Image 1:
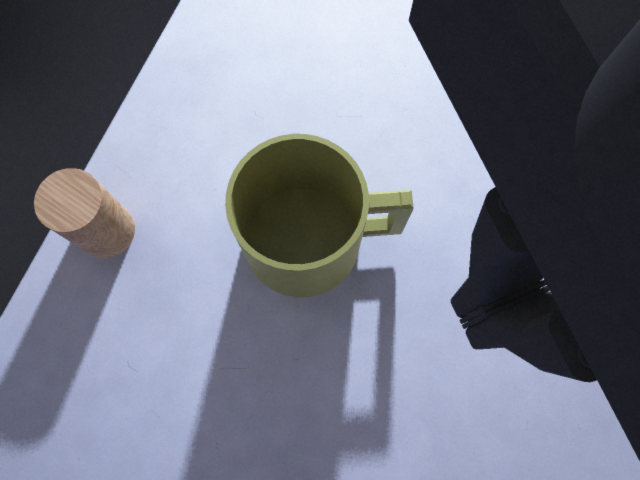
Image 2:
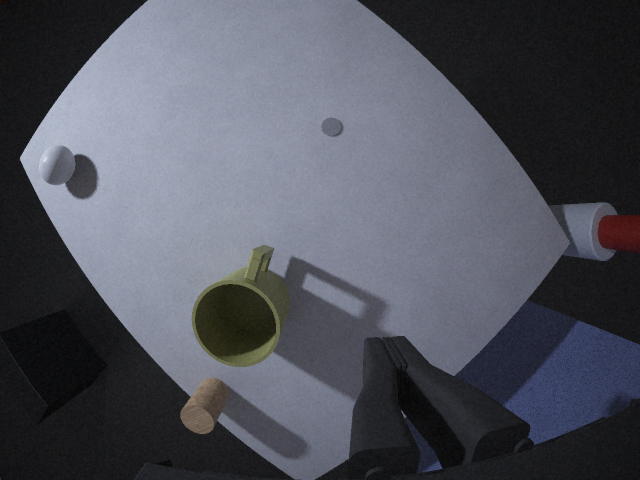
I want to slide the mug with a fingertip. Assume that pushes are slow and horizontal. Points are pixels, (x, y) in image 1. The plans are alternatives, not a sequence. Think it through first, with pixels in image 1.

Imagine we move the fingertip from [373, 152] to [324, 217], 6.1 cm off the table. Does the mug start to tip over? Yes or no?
Center of mass: [309, 224]
The push is 6.1 cm up, and the edge of the base is 4.5 cm past the center of mass.
Tipping takes table friction over about 0.7, and most tables have less.
Answer: No

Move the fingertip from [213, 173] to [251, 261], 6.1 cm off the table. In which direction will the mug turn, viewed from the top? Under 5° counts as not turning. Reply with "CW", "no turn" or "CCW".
Center of mass: [309, 224]
Looking along the push, its line passes 4.4 cm right of the center of mass.
Pushing on the right turns it counterclockwise.
Answer: CCW

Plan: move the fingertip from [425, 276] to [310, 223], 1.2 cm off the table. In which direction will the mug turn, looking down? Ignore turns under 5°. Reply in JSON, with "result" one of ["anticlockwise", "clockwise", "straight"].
Center of mass: [309, 224]
Looking along the push, its line passes 0.8 cm right of the center of mass.
Pushing on the right turns it counterclockwise.
Answer: {"result": "anticlockwise"}
